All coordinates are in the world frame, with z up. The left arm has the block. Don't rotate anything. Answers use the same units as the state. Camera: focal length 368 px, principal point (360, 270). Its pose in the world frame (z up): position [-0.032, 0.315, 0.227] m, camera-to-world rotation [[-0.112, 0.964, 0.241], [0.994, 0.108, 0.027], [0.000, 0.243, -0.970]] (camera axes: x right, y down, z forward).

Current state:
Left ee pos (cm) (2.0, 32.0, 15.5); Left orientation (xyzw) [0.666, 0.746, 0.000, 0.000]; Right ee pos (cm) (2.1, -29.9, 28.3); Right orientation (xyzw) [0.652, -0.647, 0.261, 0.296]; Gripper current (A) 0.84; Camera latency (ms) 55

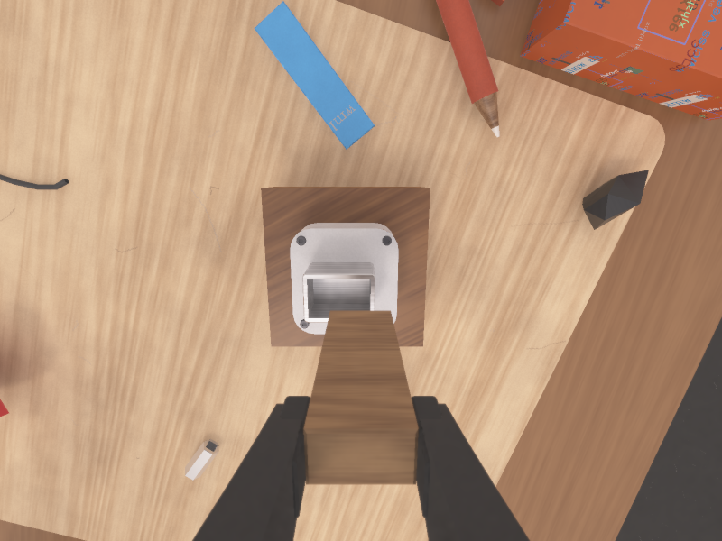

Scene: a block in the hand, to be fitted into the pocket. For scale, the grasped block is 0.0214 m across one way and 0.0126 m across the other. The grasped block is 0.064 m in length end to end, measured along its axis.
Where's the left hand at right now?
(2.0, 32.0, 15.5)
